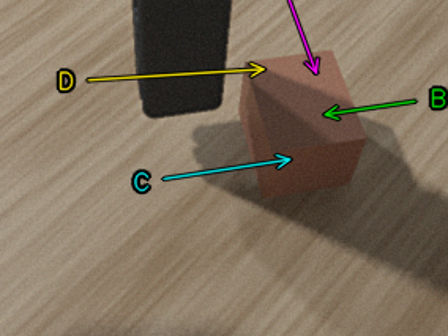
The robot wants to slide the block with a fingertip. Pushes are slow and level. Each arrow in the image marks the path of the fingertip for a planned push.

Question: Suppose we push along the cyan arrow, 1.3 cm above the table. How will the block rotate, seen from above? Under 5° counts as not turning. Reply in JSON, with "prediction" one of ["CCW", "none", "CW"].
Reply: {"prediction": "CCW"}
